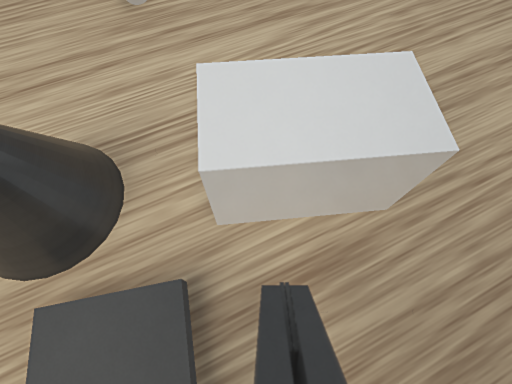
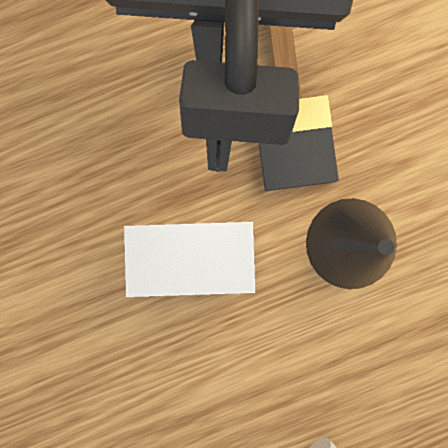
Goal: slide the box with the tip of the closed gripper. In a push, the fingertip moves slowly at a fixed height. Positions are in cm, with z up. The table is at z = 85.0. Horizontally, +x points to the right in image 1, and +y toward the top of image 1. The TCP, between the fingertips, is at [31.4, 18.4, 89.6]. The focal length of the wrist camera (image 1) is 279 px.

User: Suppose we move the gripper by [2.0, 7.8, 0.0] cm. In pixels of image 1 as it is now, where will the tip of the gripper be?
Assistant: [321, 104]

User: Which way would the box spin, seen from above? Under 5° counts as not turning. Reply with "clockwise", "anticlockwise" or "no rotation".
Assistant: no rotation
